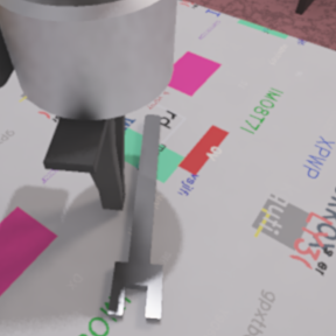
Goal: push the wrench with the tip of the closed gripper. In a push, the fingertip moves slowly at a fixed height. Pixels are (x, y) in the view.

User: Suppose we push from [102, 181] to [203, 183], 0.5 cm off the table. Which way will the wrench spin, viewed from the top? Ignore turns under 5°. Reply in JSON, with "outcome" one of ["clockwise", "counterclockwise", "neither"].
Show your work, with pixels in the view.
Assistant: In the view, it goes mostly right.
The center of mass is at [144, 207].
The push's line passes above the center of mass.
Pushing right, above the center of mass, turns it clockwise.
Answer: {"outcome": "clockwise"}
